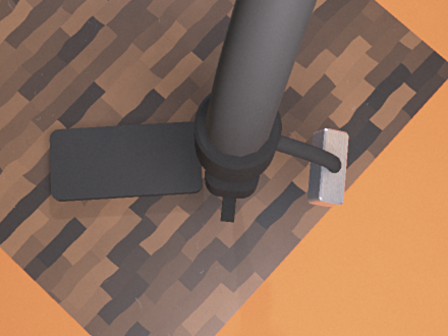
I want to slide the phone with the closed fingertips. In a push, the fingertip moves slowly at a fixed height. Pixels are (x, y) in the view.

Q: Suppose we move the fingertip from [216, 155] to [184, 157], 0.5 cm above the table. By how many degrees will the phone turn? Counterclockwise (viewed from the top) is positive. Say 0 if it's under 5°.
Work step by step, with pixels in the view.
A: In the view, it goes mostly left.
The center of mass is at [126, 161].
The push's line passes through the center of mass.
Pushing left, through the center of mass, slides it with almost no turn.
Answer: 0
